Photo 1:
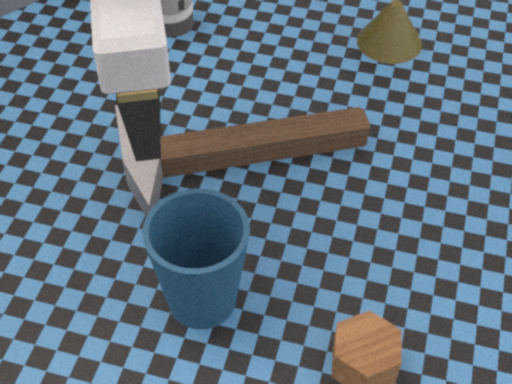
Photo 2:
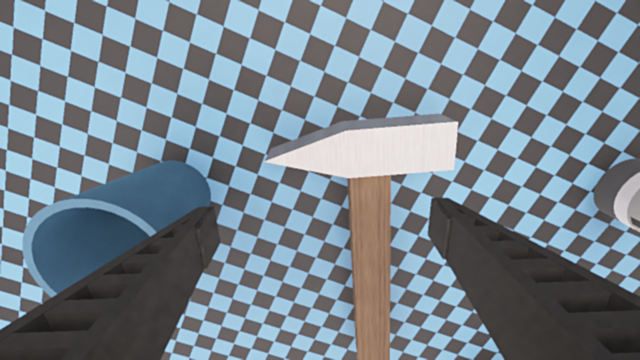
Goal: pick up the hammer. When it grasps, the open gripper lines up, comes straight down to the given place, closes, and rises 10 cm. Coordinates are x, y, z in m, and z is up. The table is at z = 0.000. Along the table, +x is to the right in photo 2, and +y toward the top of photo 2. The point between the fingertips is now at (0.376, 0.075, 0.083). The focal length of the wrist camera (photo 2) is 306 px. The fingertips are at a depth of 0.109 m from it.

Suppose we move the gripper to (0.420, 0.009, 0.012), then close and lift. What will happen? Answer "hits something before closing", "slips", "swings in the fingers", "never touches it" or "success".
swings in the fingers

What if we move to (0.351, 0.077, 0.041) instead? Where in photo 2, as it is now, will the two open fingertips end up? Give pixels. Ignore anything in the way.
(192, 177) and (347, 171)

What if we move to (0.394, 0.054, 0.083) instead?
(269, 274) and (466, 266)

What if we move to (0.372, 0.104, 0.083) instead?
(191, 146) and (425, 137)

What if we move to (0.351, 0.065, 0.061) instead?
(177, 219) and (349, 212)
